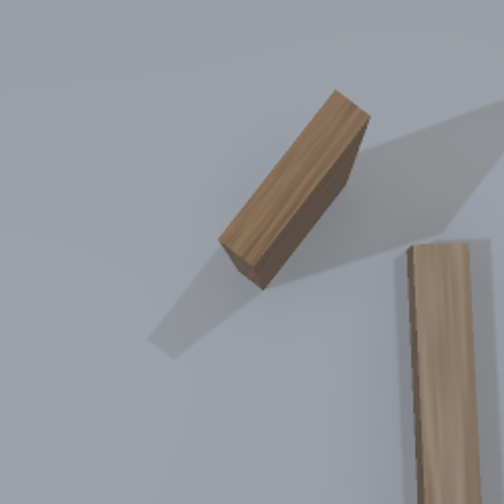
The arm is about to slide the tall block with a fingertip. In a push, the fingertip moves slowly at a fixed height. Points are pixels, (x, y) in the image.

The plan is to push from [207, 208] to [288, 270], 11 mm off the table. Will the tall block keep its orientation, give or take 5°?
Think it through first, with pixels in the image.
In the image, it goes mostly right.
The center of mass is at [293, 207]. Projected to the push's height, it's at [292, 224].
The push's line passes below the center of mass.
Pushing right, below the center of mass, turns it counterclockwise.
Answer: No.
